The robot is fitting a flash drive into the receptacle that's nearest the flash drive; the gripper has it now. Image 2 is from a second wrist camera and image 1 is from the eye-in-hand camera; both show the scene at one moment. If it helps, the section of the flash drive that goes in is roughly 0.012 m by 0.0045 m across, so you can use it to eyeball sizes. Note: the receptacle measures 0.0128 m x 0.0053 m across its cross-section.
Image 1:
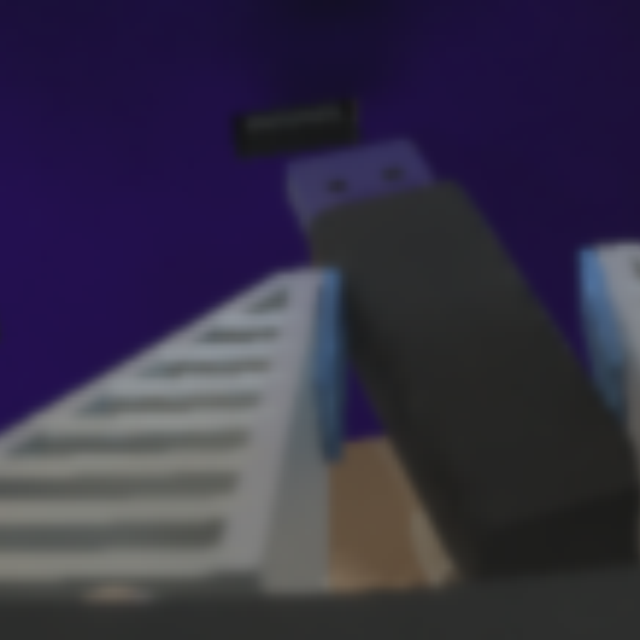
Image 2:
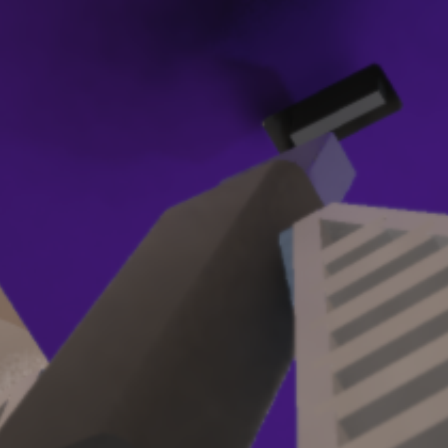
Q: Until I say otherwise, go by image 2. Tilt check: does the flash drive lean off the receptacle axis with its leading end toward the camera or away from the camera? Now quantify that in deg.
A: toward, 1°
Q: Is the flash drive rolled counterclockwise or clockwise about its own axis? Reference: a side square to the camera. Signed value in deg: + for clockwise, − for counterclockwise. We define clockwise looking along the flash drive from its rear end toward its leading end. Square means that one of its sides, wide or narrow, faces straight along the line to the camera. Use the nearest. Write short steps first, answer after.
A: Across its leading end, its midline runs from (275, 155) to (299, 199)
Square to the camera, that would run from (266, 163) to (309, 191)
So it's rolled about 31° clockwise
So: +31
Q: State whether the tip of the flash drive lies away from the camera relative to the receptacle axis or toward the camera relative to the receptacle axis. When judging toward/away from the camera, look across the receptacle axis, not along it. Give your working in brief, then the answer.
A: Image 2: leading end at (287, 177), receptacle at (332, 114)
Image 1: leading end at (349, 169), receptacle at (295, 129)
Let g be the gap along the axis, d the offset away from image 2's camera, and s the offset to the right in image 2
s ≈ -3.2 mm
In image 2 it looks 6.0 mm out along the axis: 0.36 g + 0.93 d + 0.03 s = 6.0
In image 1 it looks 4.7 mm out along the axis: 0.44 g - 0.66 d - 0.61 s = 4.7
Solving: g = 10.2 mm, d = 2.6 mm
So: away
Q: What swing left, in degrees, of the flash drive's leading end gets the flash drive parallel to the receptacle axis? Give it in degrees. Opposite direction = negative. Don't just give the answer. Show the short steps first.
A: Leading end at (287, 177)
30 mm back along its center line: (186, 339)
If it were straight, that would be at (258, 345)
The difference has a component of 72.0 px left
At about 13.99 px/mm, that's 72.0 / 13.99 = 5.1 mm
Its rear end leans asin(5.1 / 30) = 10° that way, so its leading end points right
So: +10
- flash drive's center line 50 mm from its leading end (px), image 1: (554, 522)
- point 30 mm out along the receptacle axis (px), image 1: (330, 284)
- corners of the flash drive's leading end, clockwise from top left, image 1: (285, 162), (408, 136), (411, 175), (290, 202)
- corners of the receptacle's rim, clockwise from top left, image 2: (259, 121), (377, 60), (405, 107), (287, 167)
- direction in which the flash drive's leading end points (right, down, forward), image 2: [0.30, -0.22, 0.93]
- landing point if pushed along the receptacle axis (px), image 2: (294, 134)
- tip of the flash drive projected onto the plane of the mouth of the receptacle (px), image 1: (336, 123)
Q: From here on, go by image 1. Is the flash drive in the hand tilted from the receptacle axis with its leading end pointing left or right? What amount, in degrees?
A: left, 8°
